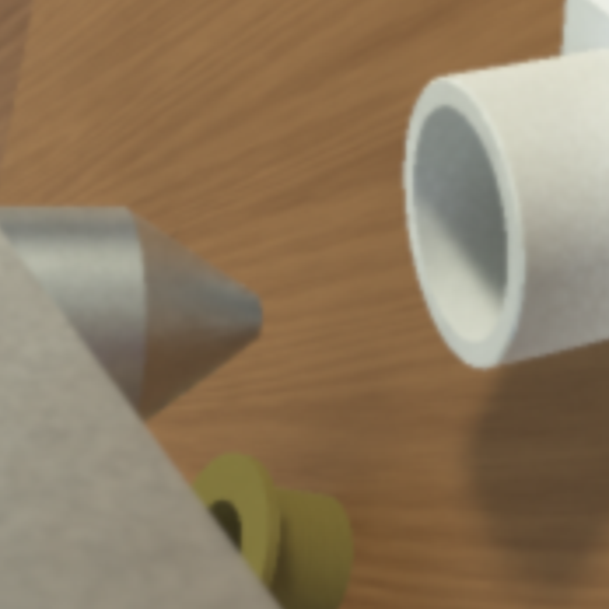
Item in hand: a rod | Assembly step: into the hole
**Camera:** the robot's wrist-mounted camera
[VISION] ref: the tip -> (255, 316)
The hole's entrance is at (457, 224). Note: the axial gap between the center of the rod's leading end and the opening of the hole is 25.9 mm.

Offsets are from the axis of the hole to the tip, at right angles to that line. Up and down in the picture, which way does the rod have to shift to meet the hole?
Up

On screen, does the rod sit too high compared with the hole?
No

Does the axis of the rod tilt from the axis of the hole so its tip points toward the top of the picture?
no

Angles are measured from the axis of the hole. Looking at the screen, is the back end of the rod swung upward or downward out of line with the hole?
upward

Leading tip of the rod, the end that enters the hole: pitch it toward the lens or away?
Toward the lens

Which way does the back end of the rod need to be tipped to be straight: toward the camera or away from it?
The back end needs to be tipped away from the camera.

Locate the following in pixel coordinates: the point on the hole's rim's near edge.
(504, 211)

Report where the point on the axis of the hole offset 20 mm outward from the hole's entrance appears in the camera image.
(295, 253)

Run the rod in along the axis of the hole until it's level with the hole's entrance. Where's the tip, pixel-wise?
(468, 276)
